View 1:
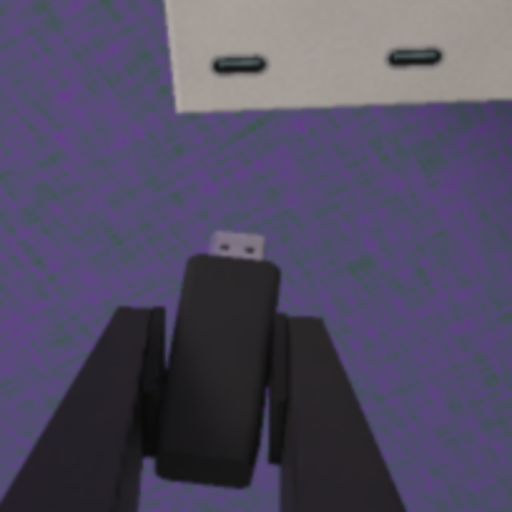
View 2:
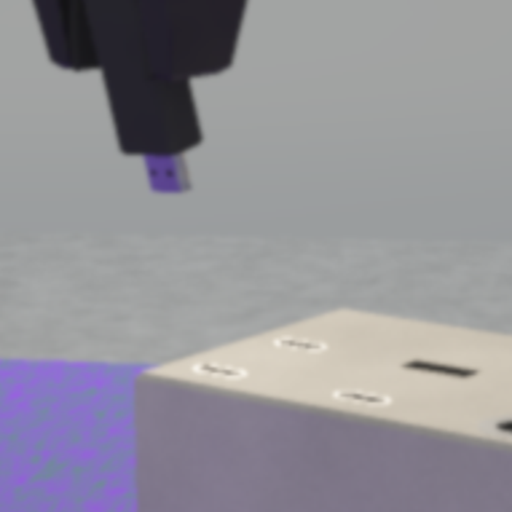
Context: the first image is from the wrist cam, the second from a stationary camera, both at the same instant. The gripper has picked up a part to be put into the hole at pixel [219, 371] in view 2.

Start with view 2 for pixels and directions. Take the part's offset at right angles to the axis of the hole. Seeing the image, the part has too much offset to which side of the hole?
The left

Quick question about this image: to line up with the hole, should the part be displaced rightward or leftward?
It should be displaced rightward.

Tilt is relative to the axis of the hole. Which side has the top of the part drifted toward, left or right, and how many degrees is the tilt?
Left, 11.6°

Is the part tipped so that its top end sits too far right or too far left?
left

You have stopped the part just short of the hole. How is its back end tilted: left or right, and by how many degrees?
Left, 11.6°

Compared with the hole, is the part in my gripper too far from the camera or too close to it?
It's too close to the camera.

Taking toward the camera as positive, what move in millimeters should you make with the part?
-9 mm

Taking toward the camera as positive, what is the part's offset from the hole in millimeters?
9 mm

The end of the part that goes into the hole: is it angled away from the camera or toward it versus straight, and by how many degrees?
Away from the camera, 5.3°

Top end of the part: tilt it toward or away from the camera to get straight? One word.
away

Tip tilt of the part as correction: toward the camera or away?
As correction, the tip should be tilted 5.3° toward the camera.
